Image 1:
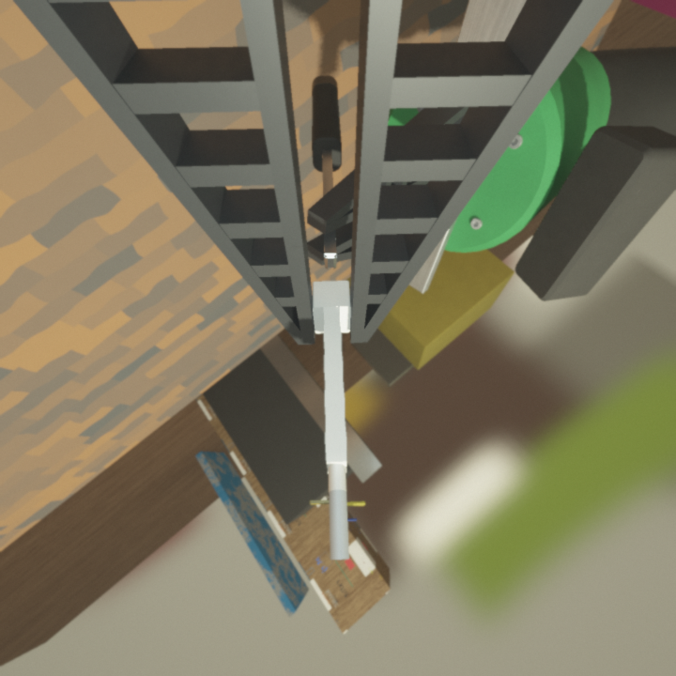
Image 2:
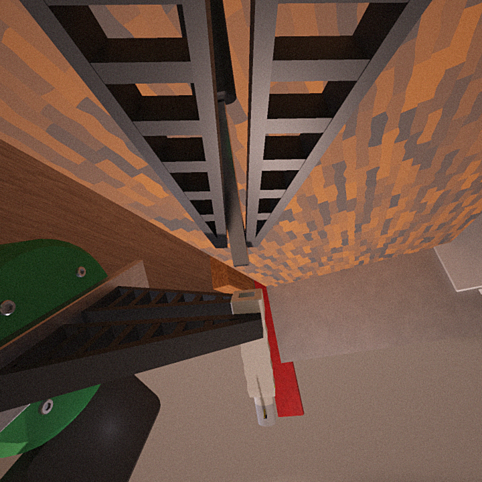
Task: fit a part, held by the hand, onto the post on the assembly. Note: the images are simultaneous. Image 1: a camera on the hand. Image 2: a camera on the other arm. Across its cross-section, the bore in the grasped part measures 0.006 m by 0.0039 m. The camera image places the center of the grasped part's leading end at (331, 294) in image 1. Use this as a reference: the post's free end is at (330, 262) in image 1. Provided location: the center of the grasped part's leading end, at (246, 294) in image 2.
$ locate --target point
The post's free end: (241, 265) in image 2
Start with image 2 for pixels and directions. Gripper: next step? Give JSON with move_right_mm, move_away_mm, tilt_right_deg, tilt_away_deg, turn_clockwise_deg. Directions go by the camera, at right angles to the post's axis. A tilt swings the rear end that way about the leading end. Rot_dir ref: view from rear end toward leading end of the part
{"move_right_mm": 0.0, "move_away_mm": -0.1, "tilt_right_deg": 0, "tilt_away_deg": 0, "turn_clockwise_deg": 0}
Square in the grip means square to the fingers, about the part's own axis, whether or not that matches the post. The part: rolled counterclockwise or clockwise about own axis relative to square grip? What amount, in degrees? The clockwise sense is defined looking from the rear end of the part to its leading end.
0 degrees
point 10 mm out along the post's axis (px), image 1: (331, 289)
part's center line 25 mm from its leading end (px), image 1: (334, 379)
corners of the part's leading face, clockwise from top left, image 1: (312, 280), (349, 279), (348, 306), (315, 307)
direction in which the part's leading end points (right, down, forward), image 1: [-0.04, -0.84, 0.53]
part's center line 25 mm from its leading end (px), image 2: (256, 352)
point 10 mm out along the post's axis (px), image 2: (245, 290)
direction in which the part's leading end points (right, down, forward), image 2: [-0.15, -0.96, -0.22]
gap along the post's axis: 12 mm
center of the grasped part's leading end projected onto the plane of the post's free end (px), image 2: (242, 265)
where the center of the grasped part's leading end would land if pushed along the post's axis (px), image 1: (330, 263)
